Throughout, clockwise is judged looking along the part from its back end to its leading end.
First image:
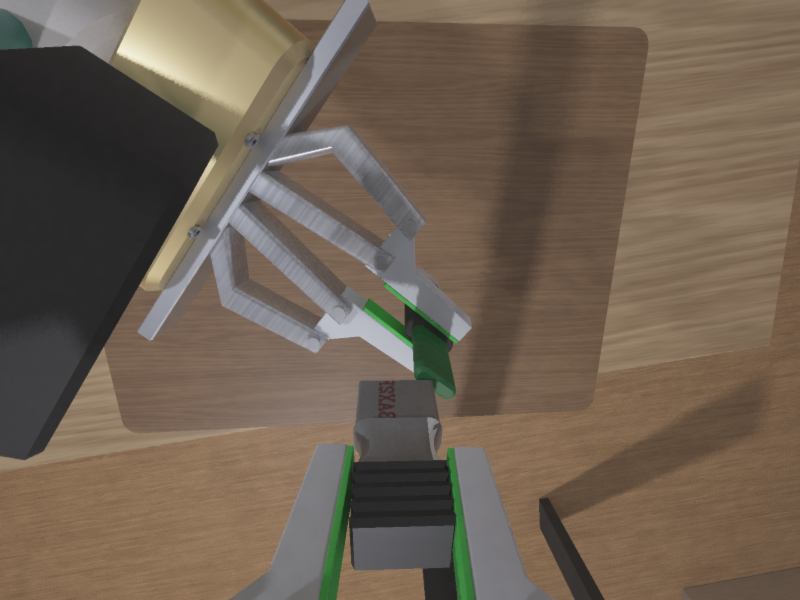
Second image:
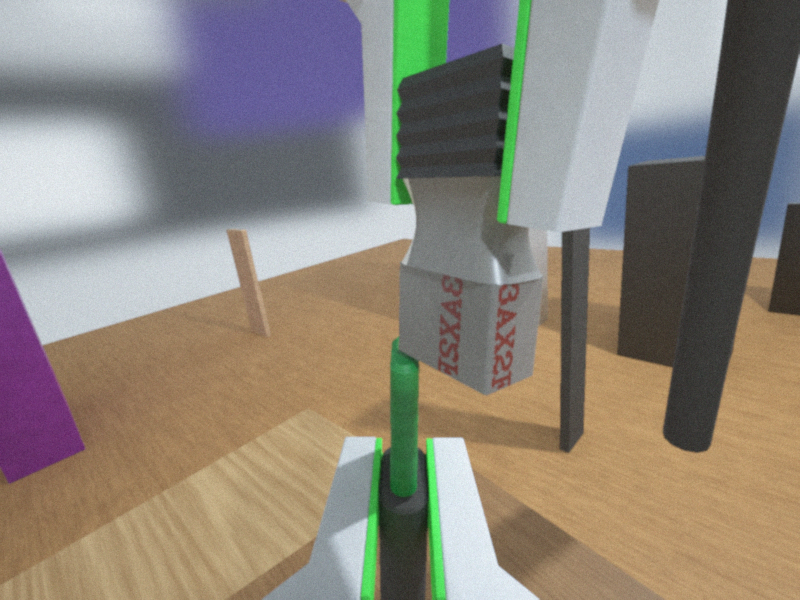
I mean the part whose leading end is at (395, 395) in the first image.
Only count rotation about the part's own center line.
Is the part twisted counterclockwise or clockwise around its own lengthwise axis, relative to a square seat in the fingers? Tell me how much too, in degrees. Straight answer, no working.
0°
